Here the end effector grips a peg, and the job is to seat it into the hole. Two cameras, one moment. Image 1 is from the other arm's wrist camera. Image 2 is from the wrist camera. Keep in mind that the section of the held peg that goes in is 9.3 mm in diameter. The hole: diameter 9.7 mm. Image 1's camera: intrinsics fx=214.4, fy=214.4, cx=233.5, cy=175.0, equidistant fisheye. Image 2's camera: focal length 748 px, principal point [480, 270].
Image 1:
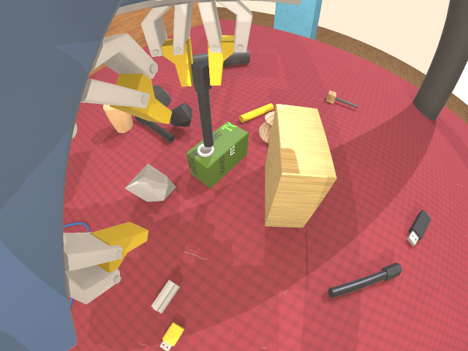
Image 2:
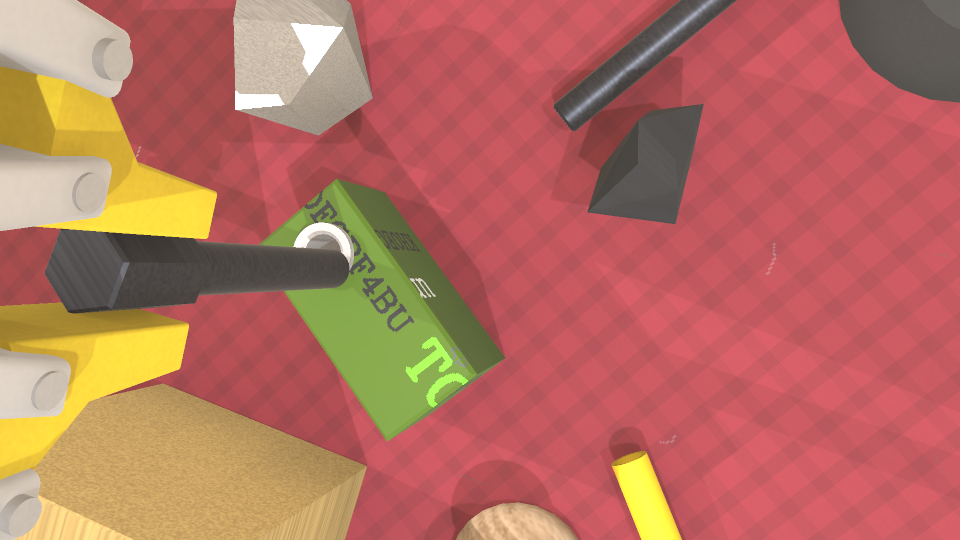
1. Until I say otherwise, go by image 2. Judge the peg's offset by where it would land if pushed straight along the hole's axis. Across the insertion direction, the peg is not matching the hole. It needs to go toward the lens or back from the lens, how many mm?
Back from the lens, 3.9 mm.
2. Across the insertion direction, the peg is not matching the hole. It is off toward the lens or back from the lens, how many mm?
Toward the lens, 3.9 mm.
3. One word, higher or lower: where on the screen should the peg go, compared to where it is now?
higher
